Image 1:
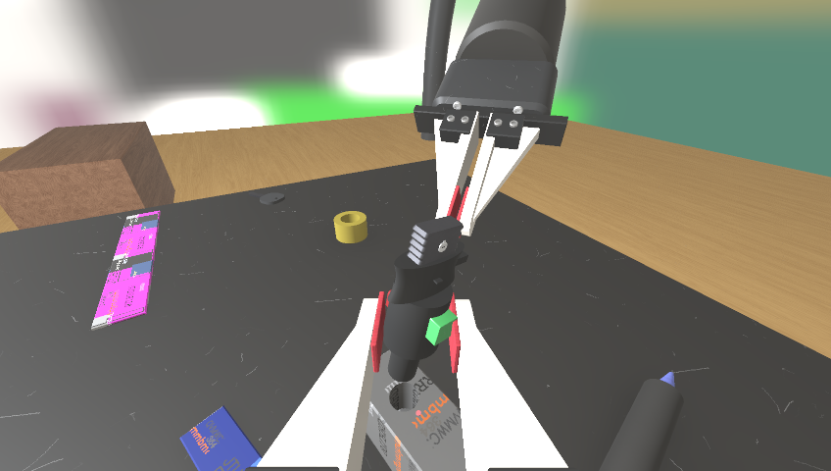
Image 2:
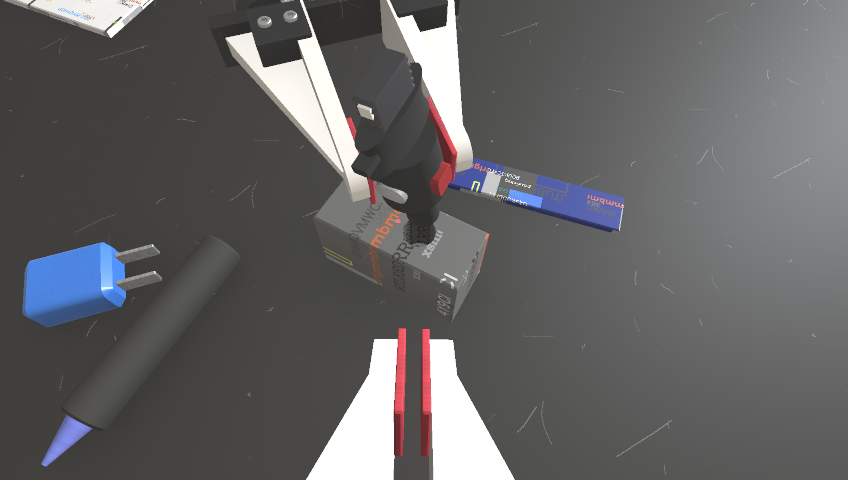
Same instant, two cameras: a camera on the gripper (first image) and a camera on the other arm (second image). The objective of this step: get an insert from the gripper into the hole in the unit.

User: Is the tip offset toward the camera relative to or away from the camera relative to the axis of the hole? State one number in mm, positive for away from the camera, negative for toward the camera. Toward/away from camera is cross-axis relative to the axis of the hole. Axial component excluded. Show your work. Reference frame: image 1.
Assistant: Image 1: tip at (401, 369), hole at (404, 396)
Image 2: tip at (423, 213), hole at (419, 231)
Let g be the gap along the axis, d the offset away from image 1's camera, and s the offset to the right in image 1
s ≈ -0.7 mm
In image 1 it looks 9.2 mm out along the axis: 0.52 g + 0.86 d = 9.2
In image 2 it looks 6.4 mm out along the axis: 0.5 g - 0.79 d - 0.35 s = 6.4
Solving: g = 14.9 mm, d = 1.7 mm
=> 1.7
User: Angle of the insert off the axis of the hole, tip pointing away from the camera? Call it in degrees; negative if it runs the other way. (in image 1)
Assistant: 0
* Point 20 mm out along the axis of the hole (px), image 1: (403, 365)
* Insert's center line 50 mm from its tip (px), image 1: (428, 266)
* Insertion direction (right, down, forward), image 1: [-0.02, 0.85, 0.52]
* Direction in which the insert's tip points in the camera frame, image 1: [-0.20, 0.84, 0.50]
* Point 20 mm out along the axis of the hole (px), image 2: (419, 201)
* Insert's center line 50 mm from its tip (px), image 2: (393, 118)
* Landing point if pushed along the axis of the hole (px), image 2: (422, 235)
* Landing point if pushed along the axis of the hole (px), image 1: (402, 392)
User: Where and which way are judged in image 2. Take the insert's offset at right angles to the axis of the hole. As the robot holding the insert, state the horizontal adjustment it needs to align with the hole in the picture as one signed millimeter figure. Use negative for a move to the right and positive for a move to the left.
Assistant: +1.4 mm
